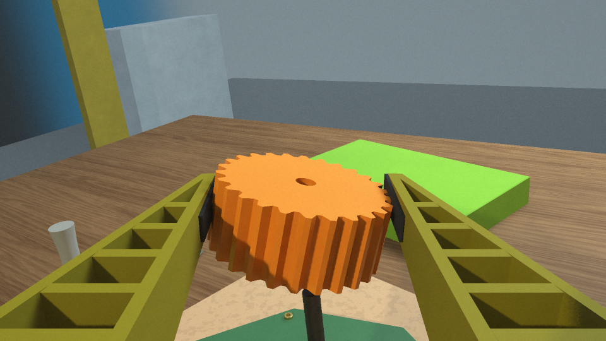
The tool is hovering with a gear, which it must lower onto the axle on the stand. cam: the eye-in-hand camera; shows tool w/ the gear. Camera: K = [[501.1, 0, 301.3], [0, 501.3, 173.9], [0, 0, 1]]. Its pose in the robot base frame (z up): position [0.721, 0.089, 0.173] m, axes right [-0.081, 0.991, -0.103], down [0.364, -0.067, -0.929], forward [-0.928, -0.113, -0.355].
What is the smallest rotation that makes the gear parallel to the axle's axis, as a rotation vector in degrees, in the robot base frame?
[16, 3, 0]
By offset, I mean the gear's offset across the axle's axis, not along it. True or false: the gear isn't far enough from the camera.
False
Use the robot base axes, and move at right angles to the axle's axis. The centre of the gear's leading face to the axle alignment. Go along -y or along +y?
+y
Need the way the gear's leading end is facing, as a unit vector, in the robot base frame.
[0.06, -0.27, -0.96]
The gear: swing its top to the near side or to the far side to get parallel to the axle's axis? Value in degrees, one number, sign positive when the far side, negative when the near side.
-1
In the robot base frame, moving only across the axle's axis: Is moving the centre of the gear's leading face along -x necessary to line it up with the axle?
No
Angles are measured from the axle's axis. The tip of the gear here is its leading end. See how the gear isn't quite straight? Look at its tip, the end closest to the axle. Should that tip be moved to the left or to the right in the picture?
Right
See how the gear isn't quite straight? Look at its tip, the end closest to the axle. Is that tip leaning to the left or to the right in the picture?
Left
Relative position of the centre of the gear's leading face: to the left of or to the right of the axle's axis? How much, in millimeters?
3.7 mm left
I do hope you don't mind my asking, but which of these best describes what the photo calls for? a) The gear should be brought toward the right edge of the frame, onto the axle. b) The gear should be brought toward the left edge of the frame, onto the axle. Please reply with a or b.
a
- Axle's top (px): [310, 290]
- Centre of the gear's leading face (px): [293, 246]
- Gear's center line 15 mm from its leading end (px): [301, 202]
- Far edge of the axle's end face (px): [310, 285]
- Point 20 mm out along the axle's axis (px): [304, 235]
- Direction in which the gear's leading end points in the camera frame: [-0.17, 0.93, 0.32]
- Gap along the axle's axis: 15.3 mm
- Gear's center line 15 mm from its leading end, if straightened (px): [288, 202]
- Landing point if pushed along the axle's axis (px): [298, 288]
